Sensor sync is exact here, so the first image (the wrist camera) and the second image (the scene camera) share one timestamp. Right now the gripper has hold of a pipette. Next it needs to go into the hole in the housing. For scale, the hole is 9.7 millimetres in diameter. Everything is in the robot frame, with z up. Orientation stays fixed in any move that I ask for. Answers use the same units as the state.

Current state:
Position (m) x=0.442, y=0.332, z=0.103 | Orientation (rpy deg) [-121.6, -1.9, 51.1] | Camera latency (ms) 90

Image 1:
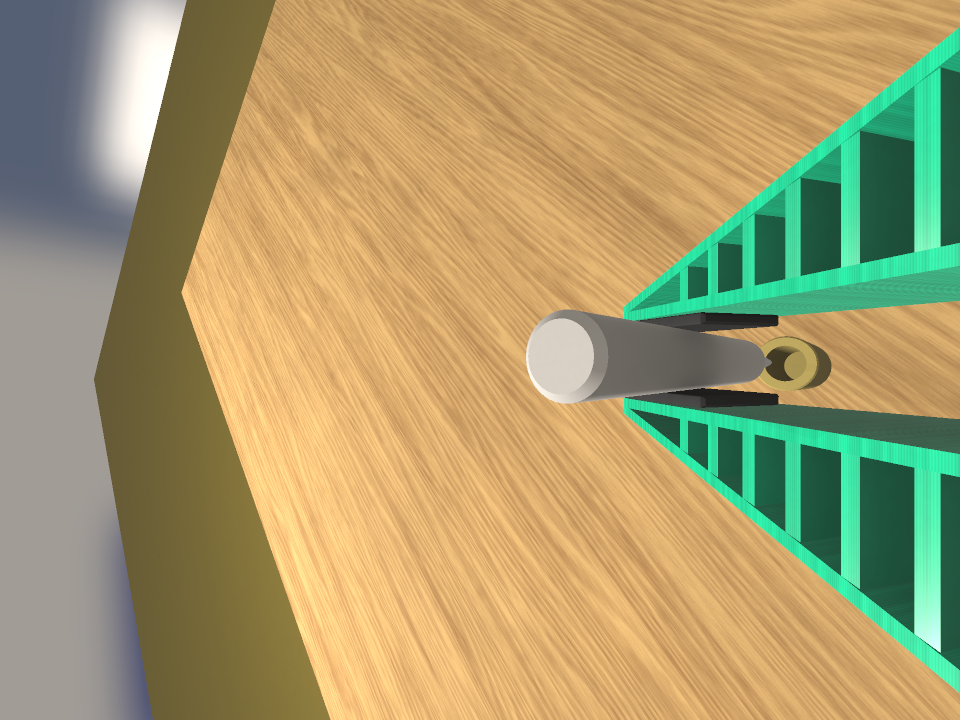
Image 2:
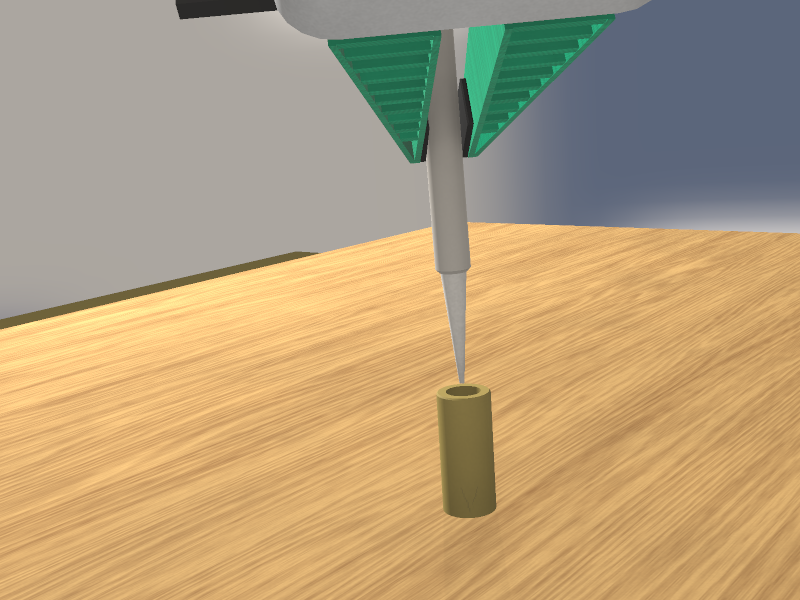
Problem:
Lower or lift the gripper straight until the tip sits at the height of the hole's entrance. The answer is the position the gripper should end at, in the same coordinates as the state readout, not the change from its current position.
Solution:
x=0.442, y=0.332, z=0.102
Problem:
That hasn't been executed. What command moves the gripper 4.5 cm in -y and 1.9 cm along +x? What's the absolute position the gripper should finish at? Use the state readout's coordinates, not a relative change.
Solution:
x=0.461, y=0.287, z=0.103
